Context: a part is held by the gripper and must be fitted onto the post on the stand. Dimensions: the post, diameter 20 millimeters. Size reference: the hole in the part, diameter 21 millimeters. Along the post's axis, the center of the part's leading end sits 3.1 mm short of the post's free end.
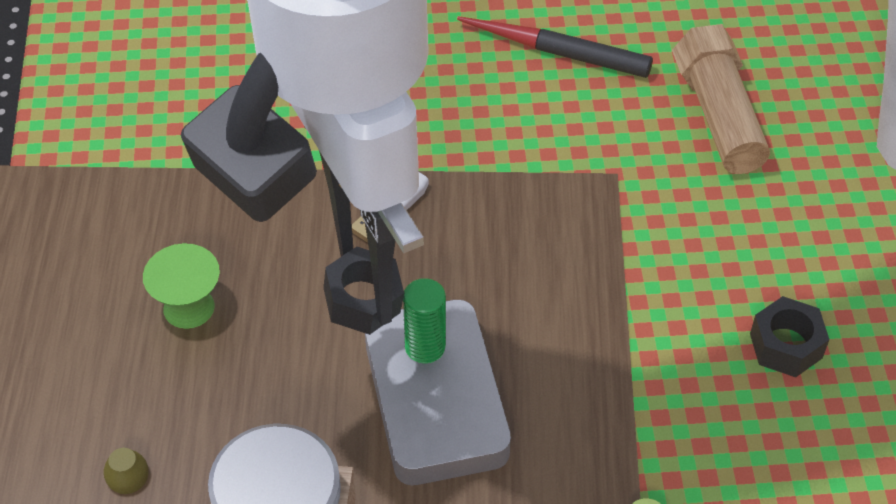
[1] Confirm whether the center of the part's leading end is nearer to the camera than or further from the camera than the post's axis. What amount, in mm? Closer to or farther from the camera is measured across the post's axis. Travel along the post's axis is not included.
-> 4.2 mm nearer

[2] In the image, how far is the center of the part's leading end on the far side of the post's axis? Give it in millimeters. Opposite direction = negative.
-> -4.2
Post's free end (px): (424, 294)
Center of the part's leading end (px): (361, 300)
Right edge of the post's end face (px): (444, 293)

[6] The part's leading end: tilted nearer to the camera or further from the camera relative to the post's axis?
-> Further
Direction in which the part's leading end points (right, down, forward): [-0.13, 0.57, 0.81]

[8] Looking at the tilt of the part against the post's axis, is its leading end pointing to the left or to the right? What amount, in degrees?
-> 7 deg left

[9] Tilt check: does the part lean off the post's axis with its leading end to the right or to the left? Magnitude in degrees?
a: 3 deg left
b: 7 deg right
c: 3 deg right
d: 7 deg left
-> d
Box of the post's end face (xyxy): [404, 278, 444, 310]
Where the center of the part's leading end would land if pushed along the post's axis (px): (362, 304)
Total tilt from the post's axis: 7 deg
